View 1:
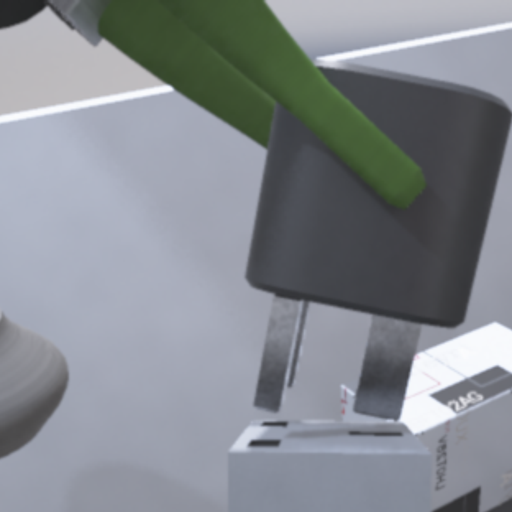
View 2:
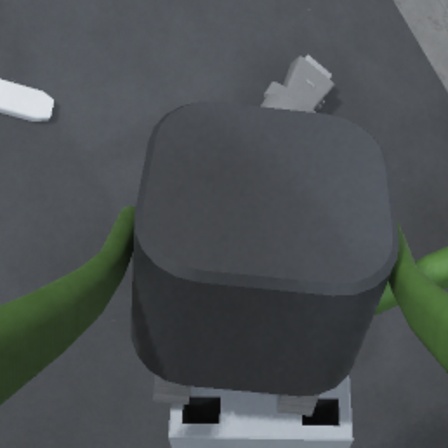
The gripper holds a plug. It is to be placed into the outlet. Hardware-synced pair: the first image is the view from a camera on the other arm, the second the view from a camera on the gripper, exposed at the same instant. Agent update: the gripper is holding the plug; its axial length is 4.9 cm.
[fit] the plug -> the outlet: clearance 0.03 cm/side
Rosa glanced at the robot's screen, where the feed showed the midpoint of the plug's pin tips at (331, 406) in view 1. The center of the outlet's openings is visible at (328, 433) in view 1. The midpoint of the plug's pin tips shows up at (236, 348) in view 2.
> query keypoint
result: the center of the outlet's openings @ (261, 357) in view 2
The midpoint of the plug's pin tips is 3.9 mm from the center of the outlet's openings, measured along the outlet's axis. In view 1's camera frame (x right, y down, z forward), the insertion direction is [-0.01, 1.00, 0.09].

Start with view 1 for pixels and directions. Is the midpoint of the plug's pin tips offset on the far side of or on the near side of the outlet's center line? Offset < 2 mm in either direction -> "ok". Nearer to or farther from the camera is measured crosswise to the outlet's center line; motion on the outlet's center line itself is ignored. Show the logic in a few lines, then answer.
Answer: View 1: leading end at (331, 406), outlet at (328, 433)
View 2: leading end at (236, 348), outlet at (261, 357)
Let g be the gap along the axis, d the offset away from view 1's camera, and s the offset to the right in view 1
s ≈ 0.4 mm
In view 1 it looks 4.5 mm out along the axis: 0.99 g + 0.14 d = 4.5
In view 2 it looks -4.9 mm across the axis (right is positive): -1.0 d - 0.05 s = -4.9
Solving: g = 3.9 mm, d = 4.9 mm
=> Far side

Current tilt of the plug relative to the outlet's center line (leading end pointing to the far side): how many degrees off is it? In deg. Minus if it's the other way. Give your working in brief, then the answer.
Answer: If it were straight, the plug would be seen about 84° from end-on
It's seen about 78° from end-on
Its back end leans 84 - 78 = 6° to the near side, so its leading end points to the far side
=> 6

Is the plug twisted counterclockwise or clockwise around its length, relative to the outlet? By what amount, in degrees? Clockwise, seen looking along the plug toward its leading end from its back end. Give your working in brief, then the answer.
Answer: Across its leading end, its midline runs from (264, 392) to (399, 420)
Matched to the outlet, that would run from (264, 392) to (399, 419)
So it's rolled about 2° clockwise
=> Clockwise, 2°

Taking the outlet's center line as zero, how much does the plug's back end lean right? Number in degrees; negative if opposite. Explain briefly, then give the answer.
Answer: Leading end at (331, 406)
30 mm back along its center line: (369, 225)
If it were straight, that would be at (333, 223)
The difference has a component of 35.2 px right
At about 6.2 px/mm, that's 35.2 / 6.2 = 5.7 mm
Its back end leans asin(5.7 / 30) = 11° that way, so its leading end points left
=> 11
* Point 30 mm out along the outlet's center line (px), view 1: (330, 244)
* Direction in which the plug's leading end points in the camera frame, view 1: [-0.19, 0.96, 0.19]
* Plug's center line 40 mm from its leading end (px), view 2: (262, 220)
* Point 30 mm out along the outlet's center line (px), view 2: (265, 301)
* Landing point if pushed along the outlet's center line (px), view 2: (236, 354)
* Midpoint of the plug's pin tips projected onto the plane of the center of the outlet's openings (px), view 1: (331, 429)

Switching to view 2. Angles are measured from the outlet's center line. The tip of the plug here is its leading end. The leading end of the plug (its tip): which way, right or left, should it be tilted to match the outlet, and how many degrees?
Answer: Right, 6°

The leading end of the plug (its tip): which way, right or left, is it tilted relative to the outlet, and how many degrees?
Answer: Left, 6°
